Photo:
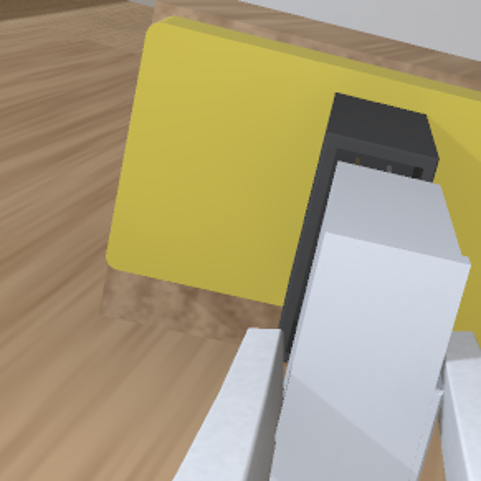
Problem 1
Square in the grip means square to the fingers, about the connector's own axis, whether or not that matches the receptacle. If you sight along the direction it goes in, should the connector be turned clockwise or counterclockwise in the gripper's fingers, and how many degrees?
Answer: Counterclockwise, 13 degrees
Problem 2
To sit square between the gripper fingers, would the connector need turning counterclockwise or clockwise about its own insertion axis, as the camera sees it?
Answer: Counterclockwise
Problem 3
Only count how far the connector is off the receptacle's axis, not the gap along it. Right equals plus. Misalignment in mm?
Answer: 0.8 mm
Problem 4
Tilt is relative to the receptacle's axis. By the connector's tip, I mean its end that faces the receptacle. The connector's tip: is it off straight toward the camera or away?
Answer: Away, by 2°.
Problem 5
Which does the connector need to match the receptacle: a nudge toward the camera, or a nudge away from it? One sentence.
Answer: It needs a nudge away from the camera.
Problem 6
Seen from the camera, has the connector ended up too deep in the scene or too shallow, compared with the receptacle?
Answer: Too shallow
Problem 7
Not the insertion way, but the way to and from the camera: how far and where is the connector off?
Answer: 5.4 mm too close to the camera
